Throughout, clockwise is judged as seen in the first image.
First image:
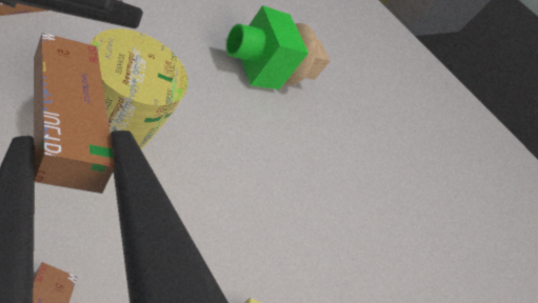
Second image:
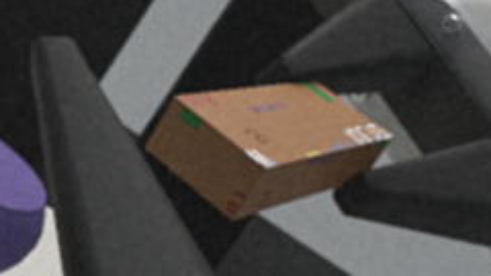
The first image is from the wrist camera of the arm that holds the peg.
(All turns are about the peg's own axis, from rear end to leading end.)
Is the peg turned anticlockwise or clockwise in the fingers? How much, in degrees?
20° clockwise
